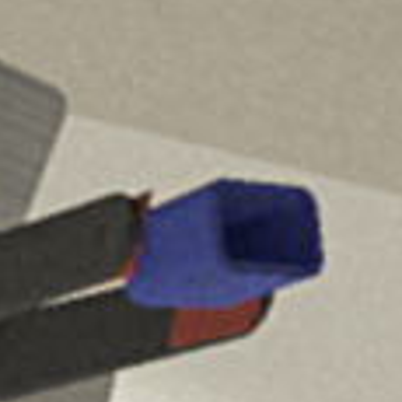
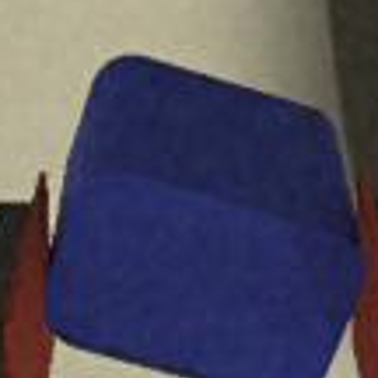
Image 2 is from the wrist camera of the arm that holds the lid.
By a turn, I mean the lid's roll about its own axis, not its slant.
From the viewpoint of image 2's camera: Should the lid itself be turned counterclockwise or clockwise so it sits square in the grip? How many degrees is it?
Counterclockwise, 18°
